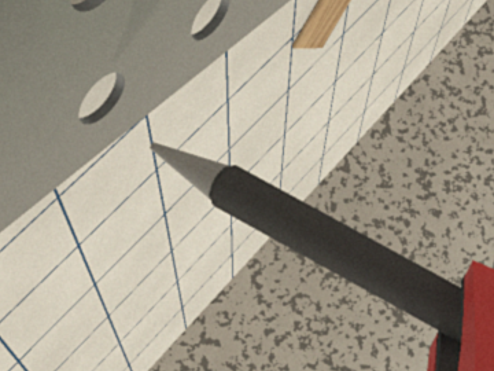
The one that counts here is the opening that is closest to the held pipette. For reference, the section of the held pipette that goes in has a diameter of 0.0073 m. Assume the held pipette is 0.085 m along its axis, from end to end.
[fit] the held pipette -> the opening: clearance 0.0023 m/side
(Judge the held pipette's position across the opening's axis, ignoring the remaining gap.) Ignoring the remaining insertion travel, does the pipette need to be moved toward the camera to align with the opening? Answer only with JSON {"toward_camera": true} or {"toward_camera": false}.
{"toward_camera": false}
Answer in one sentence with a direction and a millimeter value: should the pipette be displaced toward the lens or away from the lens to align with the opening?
It should be displaced 3.3 mm away from the lens.
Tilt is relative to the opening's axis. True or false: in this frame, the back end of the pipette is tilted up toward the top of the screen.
True
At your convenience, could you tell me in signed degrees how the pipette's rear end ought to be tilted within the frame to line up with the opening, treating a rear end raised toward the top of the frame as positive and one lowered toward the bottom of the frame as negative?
-8°
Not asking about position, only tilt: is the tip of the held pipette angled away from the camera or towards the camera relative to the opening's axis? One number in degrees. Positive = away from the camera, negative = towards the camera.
6
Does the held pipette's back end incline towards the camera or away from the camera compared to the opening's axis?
Towards
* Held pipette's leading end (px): (152, 145)
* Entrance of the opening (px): (102, 98)
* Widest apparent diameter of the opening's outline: 63 px
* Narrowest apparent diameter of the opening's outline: 29 px
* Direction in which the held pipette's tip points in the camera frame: [-0.87, -0.47, 0.12]
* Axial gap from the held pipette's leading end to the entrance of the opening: 14.4 mm
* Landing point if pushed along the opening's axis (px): (91, 99)
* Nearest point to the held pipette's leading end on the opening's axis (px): (162, 144)
